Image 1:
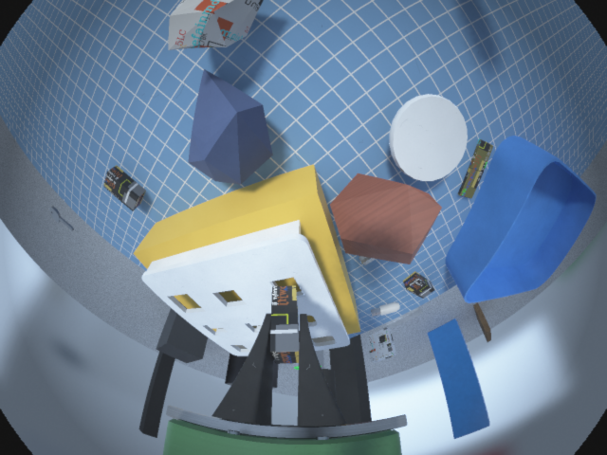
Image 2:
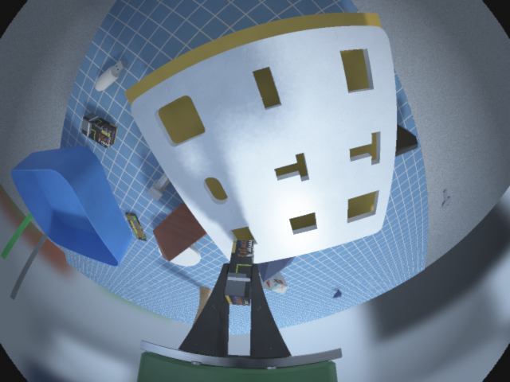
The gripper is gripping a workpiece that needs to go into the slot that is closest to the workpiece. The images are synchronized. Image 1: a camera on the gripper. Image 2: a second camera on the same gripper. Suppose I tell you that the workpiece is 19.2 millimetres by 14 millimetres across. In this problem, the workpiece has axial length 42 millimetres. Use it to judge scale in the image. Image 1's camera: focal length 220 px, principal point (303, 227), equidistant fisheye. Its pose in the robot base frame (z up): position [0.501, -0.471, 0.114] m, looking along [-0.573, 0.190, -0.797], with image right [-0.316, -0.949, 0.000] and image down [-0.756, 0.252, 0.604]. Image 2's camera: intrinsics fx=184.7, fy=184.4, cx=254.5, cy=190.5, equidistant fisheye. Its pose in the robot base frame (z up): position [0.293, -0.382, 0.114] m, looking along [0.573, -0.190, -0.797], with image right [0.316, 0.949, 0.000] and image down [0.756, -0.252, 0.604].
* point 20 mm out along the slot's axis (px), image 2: (241, 260)
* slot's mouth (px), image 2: (243, 237)
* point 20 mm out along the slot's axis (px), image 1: (286, 315)
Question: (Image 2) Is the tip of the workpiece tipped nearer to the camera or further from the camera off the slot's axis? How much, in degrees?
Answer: nearer, 1 degree
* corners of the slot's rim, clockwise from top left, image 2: (228, 231), (247, 227), (256, 243), (238, 246)
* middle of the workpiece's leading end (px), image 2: (244, 247)
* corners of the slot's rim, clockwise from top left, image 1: (271, 282), (293, 278), (303, 295), (283, 299)
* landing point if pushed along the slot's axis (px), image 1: (285, 286)
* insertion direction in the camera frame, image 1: [0.00, -0.60, 0.80]
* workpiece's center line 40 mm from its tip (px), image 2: (238, 298)
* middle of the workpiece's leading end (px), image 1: (285, 295)
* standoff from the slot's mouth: 6.9 mm
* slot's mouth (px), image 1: (288, 289)
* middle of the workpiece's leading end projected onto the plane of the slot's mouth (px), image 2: (244, 240)
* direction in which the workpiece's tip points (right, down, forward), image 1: [-0.06, -0.59, 0.81]
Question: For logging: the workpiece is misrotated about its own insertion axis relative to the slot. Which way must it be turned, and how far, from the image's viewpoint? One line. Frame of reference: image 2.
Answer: counterclockwise 17 degrees
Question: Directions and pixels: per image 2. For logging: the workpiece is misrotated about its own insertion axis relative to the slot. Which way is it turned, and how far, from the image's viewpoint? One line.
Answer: clockwise 17 degrees
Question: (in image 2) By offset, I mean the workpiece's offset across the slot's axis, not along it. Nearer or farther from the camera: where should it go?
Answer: nearer
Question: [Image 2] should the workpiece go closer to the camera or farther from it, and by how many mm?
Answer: closer to the camera, 3.1 mm
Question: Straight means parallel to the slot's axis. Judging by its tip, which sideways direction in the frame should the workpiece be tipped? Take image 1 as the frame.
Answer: Right
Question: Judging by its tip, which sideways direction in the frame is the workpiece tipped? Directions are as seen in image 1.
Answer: Left
